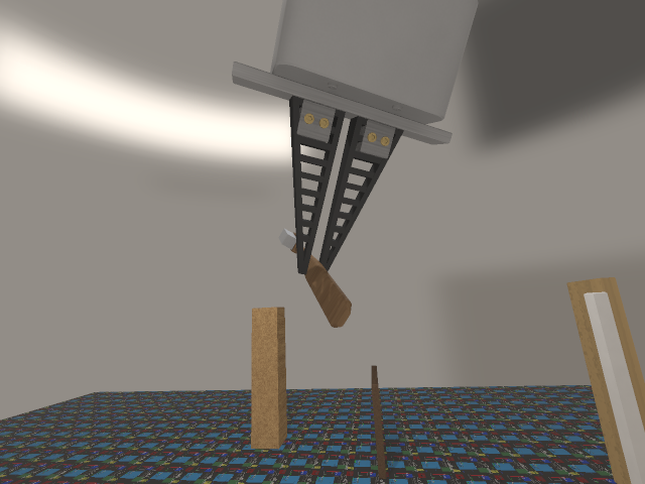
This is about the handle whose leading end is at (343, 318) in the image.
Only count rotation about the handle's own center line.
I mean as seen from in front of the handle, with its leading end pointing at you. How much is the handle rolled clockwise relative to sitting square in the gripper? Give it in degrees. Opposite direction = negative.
19
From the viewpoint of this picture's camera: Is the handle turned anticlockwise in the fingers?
no
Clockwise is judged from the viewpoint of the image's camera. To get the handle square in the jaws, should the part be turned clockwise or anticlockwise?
anticlockwise
